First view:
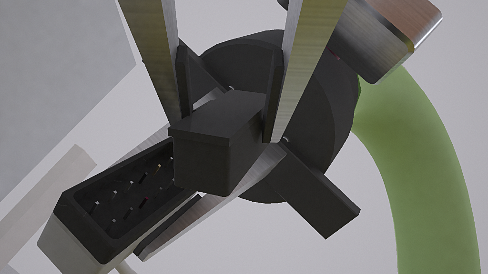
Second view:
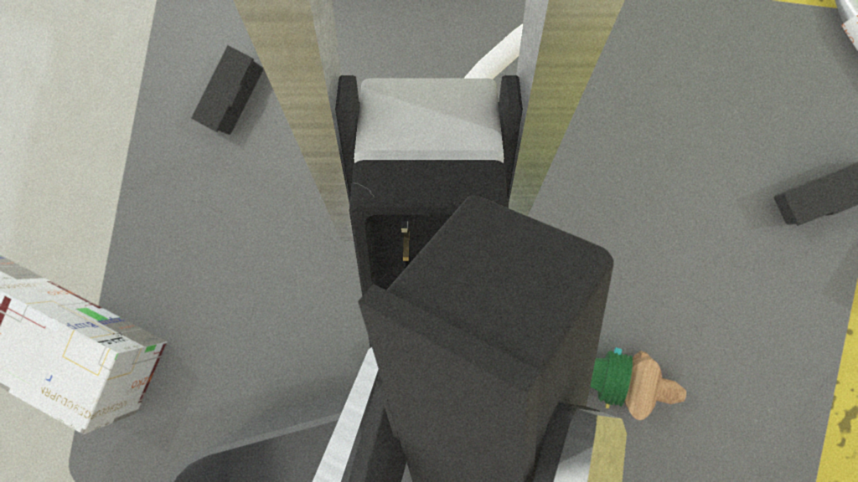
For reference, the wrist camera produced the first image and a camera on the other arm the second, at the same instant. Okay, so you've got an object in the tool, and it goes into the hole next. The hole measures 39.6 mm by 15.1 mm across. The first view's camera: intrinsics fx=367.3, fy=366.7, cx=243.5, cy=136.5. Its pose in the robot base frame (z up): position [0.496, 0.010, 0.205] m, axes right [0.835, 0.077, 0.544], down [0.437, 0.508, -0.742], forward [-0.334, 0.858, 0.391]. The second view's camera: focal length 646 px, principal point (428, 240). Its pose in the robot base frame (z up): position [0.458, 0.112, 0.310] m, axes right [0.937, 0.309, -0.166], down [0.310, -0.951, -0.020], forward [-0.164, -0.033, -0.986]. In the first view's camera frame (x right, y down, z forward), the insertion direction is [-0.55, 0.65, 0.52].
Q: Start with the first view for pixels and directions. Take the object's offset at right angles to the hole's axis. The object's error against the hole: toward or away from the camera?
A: Away
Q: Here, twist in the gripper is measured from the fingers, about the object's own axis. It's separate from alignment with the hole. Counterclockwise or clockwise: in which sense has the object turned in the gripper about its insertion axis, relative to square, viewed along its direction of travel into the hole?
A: Clockwise
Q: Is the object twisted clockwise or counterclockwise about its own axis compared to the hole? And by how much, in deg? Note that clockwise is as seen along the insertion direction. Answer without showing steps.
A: Counterclockwise, 6.6 degrees
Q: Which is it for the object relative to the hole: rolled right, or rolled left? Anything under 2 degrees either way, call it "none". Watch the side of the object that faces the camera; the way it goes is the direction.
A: Right
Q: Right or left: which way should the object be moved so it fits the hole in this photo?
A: left
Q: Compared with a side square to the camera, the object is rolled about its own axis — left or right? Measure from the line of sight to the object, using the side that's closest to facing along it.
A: Left
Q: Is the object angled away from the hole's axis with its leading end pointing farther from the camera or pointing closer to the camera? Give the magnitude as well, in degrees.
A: Closer, 7.9 degrees
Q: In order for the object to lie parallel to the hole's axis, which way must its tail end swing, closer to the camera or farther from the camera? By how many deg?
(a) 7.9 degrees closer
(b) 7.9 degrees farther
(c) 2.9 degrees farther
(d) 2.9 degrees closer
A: a
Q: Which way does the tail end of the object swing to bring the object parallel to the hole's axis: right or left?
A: Right
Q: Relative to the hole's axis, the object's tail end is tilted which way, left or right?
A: Left
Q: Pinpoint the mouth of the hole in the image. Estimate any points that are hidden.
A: (148, 182)
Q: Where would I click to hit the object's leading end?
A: (228, 160)
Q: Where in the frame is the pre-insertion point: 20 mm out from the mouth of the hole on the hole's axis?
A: (182, 133)
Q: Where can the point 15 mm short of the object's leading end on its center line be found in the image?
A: (230, 110)
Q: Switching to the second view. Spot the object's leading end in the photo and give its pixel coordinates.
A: (532, 340)
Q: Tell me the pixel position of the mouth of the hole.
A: (428, 305)
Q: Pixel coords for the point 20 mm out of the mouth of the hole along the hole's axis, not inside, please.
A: (428, 447)
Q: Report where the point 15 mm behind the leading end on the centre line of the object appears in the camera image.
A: (456, 452)
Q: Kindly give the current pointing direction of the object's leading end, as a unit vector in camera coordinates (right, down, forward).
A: [0.57, -0.65, 0.50]
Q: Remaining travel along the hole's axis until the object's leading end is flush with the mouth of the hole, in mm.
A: 13 mm
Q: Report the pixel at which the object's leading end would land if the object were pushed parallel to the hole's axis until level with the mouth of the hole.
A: (521, 241)
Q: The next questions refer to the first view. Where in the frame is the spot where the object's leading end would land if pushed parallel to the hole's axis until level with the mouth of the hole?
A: (205, 188)
